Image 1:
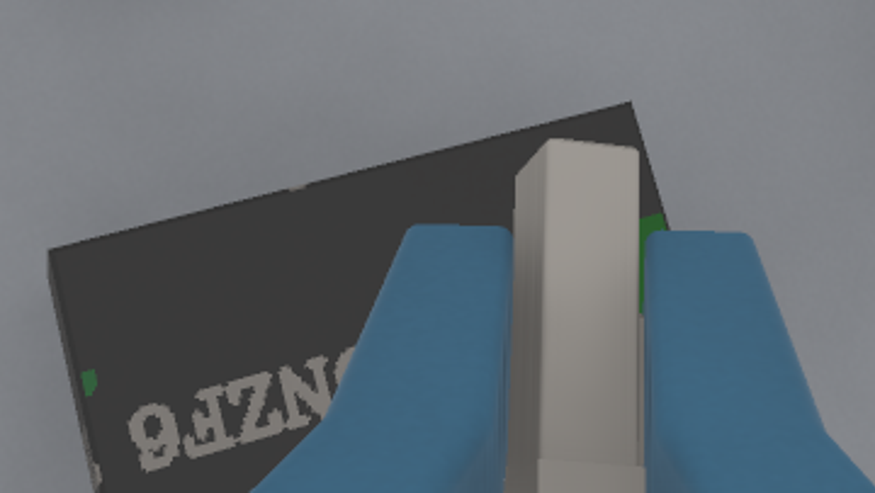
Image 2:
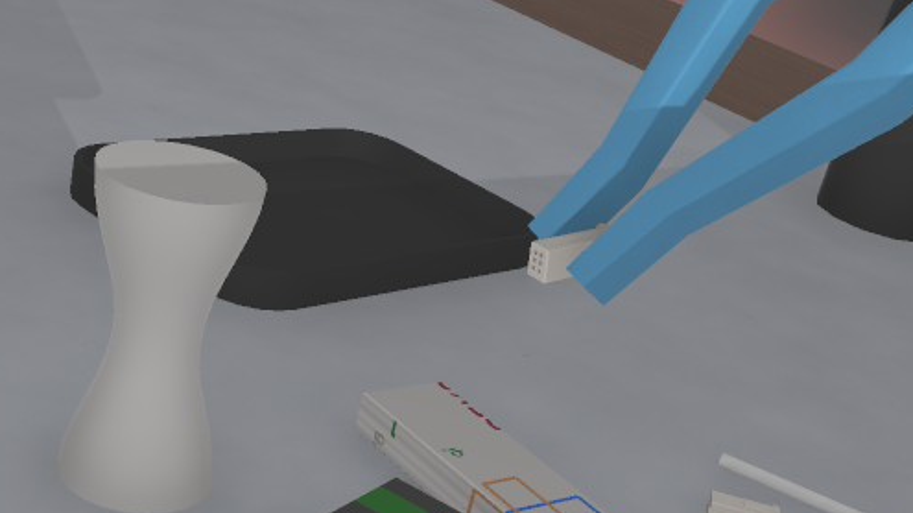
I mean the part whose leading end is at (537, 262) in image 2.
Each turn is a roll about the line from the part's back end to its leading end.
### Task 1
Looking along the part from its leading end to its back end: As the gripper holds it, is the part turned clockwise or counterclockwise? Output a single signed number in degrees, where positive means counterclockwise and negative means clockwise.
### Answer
17

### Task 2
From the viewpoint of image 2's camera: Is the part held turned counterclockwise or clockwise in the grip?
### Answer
Counterclockwise

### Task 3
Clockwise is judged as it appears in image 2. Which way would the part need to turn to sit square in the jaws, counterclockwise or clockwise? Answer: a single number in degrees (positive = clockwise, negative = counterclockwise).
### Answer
17
